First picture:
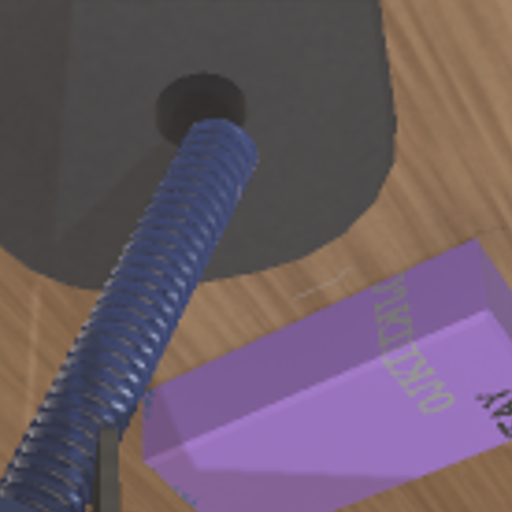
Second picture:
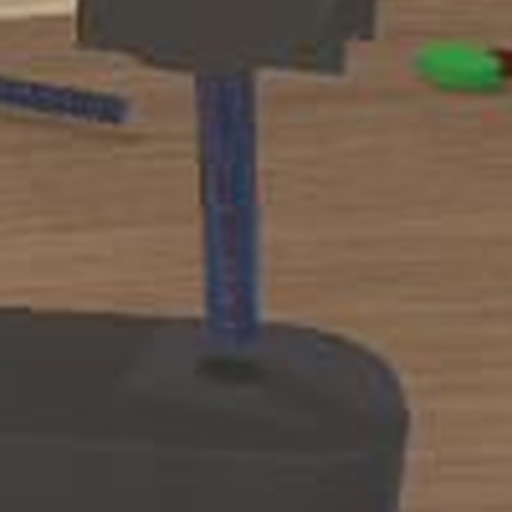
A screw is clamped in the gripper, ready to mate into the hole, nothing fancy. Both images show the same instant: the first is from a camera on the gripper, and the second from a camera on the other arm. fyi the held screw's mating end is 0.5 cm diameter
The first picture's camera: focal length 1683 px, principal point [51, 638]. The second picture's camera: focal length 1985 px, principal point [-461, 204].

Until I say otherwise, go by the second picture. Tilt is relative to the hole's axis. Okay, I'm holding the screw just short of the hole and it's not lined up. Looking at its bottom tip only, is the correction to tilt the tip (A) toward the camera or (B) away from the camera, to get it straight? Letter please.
A

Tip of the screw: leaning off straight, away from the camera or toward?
Away

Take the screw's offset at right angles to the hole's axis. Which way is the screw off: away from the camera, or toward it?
away

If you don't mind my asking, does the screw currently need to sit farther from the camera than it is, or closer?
closer

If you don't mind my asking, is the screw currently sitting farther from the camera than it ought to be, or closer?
farther

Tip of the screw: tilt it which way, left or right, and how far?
4.3° to the left

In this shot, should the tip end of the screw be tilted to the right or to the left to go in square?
It should be tilted to the left.

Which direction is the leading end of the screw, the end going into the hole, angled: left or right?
right
